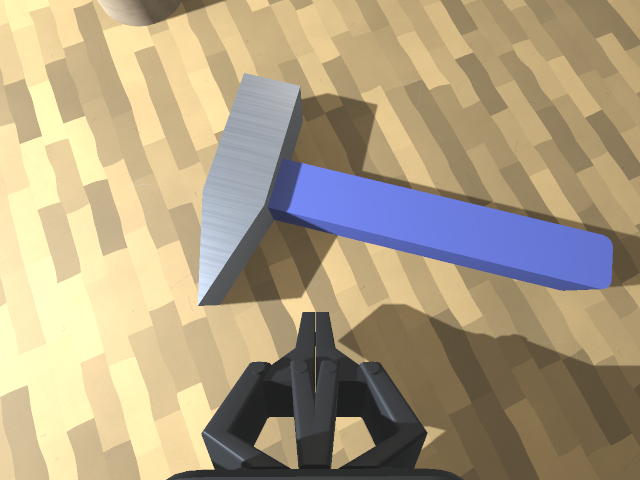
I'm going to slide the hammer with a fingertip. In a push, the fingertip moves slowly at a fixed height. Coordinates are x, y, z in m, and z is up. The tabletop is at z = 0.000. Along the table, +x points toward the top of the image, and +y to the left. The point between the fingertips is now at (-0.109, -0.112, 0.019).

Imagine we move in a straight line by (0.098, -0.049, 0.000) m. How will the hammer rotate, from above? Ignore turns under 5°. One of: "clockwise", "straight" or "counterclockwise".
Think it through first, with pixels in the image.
The push goes from (315, 329) to (406, 138).
In the image, it goes mostly up.
The center of mass is at (267, 179). Projected to the push's height, it's at (265, 175).
The push's line passes right of the center of mass.
Pushing up, right of the center of mass, turns it counterclockwise.
Answer: counterclockwise
